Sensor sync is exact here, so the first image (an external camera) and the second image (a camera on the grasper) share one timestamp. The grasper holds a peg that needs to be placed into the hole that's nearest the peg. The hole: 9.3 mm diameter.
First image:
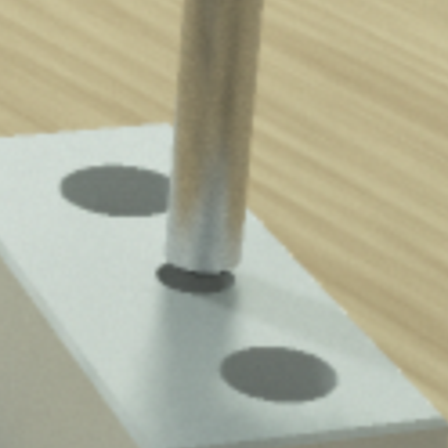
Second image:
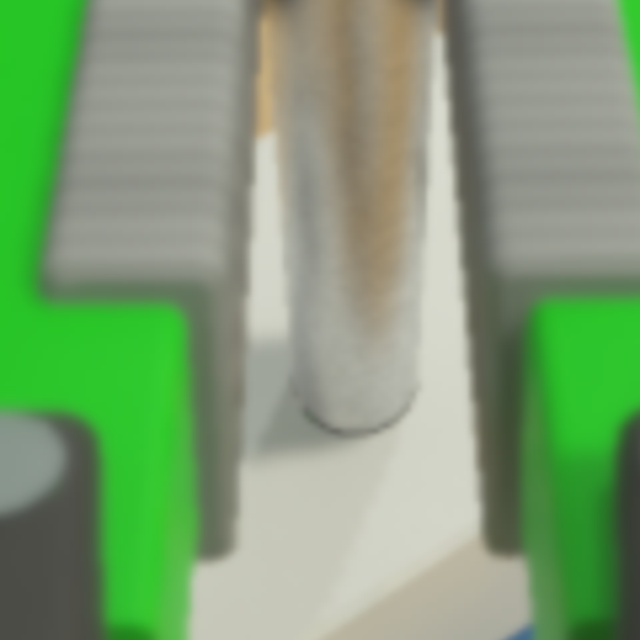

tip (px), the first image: (202, 262)
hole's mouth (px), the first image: (195, 276)
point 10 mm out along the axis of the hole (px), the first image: (201, 198)
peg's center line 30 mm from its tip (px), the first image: (221, 23)
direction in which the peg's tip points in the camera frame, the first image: [-0.05, 0.94, 0.35]
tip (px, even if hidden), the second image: (355, 375)
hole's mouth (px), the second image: (355, 374)
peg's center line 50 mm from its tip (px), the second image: (351, 45)
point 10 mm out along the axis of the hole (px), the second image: (354, 323)
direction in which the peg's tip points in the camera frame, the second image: [0.02, 0.53, 0.85]
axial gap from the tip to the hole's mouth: 1.8 mm
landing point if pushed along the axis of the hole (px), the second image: (355, 384)
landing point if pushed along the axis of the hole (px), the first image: (201, 277)

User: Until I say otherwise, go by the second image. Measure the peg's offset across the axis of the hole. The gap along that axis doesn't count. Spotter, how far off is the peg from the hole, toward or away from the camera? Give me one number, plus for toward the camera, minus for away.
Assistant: +0.7 mm

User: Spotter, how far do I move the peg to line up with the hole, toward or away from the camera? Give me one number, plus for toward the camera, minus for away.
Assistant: -0.7 mm
